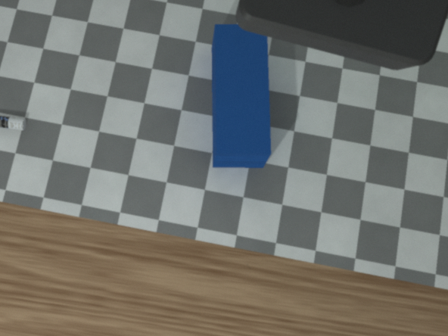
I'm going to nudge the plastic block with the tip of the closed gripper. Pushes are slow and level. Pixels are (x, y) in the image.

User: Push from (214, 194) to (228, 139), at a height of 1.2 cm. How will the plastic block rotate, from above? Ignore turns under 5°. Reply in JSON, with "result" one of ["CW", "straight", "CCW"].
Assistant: {"result": "straight"}
